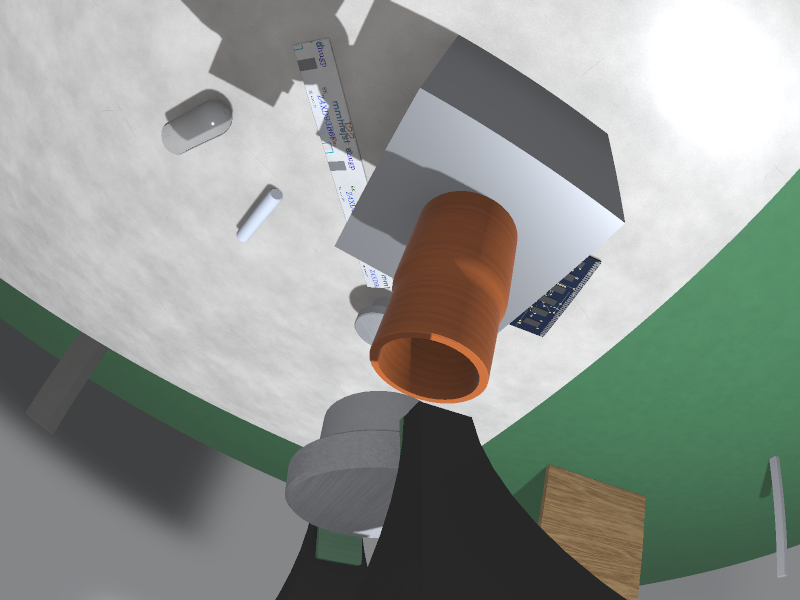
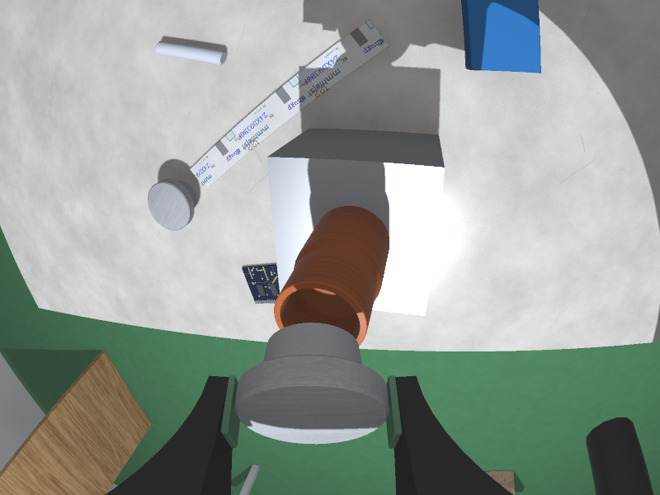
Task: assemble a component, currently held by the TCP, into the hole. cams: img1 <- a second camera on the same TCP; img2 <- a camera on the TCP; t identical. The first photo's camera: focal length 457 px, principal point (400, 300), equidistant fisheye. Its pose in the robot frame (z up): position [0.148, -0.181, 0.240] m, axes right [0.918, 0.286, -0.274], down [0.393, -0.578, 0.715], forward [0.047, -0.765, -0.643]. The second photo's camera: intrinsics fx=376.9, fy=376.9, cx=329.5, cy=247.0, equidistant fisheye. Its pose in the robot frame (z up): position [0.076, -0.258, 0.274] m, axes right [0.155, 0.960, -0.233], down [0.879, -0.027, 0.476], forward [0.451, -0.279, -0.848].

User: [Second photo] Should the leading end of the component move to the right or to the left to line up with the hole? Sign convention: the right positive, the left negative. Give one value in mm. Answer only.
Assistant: -1.8
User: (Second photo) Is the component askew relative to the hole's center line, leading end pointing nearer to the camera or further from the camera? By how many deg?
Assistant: 7 degrees nearer
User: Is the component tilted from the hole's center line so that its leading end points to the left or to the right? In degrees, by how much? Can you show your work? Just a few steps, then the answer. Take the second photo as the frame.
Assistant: Leading end at (312, 350)
20 mm back along its center line: (311, 402)
If it were straight, that would be at (295, 394)
The difference has a component of 18.6 px to the right
At about 3.22 px/mm, that's 18.6 / 3.22 = 5.8 mm
Its back end leans asin(5.8 / 20) = 17° that way, so its leading end points to the left
Answer: 17 degrees left
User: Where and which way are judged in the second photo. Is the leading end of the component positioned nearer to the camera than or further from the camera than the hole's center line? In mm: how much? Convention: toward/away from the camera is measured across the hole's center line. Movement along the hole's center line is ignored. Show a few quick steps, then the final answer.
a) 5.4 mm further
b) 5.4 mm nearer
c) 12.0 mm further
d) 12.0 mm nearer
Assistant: The second photo: leading end at (312, 350), hole at (319, 322)
The first photo: leading end at (380, 424), hole at (427, 371)
Let g be the gap along the axis, d the offset away from the second photo's camera, and s the offset to the right in the second photo
s ≈ 1.8 mm
In the second photo it looks 10.0 mm out along the axis: 0.68 g + 0.73 d - 0.01 s = 10.0
In the first photo it looks -8.5 mm across the axis (right is positive): 0.8 d + 0.61 s = -8.5
Solving: g = 27.6 mm, d = -12.0 mm
Answer: d
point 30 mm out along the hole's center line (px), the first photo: (403, 451)
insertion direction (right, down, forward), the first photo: [0.27, -0.72, 0.64]
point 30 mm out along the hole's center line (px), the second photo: (298, 373)
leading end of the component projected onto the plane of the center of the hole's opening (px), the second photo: (331, 303)
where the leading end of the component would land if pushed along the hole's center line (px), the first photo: (405, 349)
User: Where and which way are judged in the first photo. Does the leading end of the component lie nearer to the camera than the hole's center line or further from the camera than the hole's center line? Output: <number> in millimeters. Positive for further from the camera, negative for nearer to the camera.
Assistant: -8.4
